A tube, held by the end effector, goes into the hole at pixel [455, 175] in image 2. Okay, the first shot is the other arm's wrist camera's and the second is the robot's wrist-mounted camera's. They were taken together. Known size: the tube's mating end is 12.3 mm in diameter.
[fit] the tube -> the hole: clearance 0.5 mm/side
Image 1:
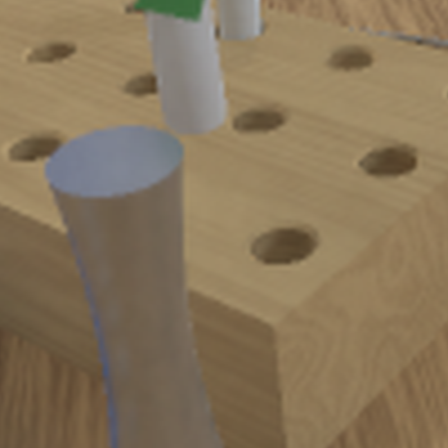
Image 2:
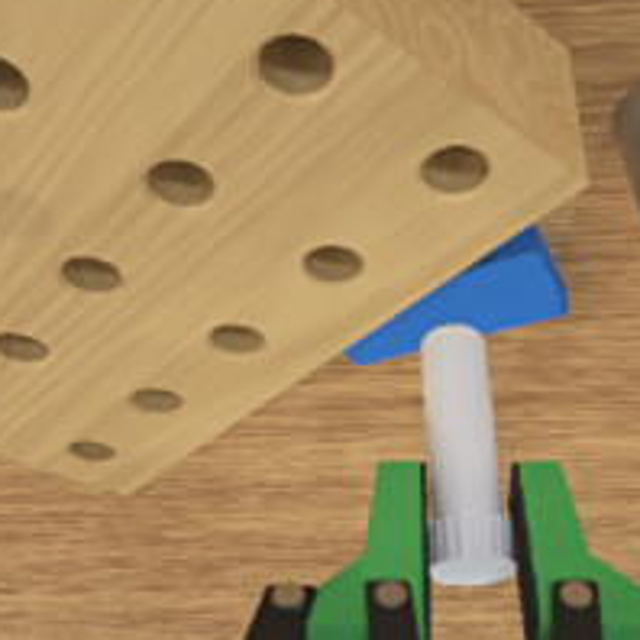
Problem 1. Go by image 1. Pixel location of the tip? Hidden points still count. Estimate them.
(196, 120)

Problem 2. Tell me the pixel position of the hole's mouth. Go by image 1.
(282, 242)

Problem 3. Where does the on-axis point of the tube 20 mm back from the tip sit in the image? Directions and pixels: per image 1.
(180, 28)

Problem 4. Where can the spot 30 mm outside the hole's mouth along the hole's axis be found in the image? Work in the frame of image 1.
(270, 115)

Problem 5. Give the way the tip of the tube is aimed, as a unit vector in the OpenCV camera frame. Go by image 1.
[0.09, 0.85, 0.52]

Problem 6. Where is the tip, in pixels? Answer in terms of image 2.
(452, 340)

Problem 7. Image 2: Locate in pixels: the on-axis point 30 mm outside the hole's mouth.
(461, 296)

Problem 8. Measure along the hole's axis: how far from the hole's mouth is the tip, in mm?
29.9 mm

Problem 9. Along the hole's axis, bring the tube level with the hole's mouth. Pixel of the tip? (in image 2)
(447, 223)

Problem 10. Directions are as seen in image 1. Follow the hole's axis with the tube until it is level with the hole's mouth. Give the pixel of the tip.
(213, 246)

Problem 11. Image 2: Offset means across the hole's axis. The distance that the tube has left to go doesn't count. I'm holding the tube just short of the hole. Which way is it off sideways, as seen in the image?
Left.

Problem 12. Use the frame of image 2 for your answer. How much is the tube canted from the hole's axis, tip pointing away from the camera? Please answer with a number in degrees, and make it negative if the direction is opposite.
-2

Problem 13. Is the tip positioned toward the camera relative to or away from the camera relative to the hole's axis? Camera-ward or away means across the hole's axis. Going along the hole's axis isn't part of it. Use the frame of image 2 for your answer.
away

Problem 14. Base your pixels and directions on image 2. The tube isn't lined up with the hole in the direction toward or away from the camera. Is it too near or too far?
Too far

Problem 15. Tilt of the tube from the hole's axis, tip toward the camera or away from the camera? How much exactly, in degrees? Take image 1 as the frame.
away, 2°
